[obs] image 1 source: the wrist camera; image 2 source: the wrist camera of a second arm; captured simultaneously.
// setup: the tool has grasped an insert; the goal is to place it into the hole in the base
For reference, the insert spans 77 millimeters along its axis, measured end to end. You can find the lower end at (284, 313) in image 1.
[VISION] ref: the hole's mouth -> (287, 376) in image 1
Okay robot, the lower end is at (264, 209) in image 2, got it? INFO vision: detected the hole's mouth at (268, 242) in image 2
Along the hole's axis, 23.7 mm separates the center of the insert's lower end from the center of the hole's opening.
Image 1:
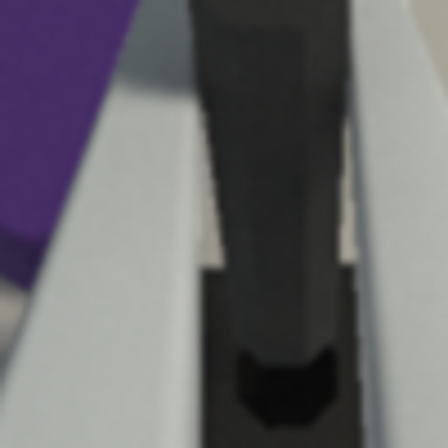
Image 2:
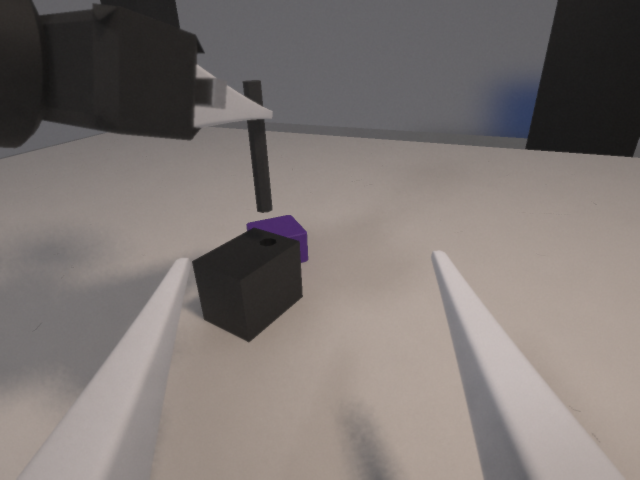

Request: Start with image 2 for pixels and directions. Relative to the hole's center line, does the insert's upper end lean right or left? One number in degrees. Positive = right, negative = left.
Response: -0.1
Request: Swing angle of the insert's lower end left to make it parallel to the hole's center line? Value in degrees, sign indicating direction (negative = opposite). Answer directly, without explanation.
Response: 0.1
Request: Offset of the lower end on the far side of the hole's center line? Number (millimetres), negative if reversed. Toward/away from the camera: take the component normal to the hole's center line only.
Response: 0.0
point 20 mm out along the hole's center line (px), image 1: (284, 324)
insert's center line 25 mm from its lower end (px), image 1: (280, 229)
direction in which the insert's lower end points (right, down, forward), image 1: [0.00, 0.47, 0.88]
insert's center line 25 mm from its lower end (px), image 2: (260, 172)
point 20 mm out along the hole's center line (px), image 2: (265, 214)
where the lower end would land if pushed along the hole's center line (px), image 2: (267, 242)
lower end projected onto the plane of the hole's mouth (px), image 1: (287, 376)
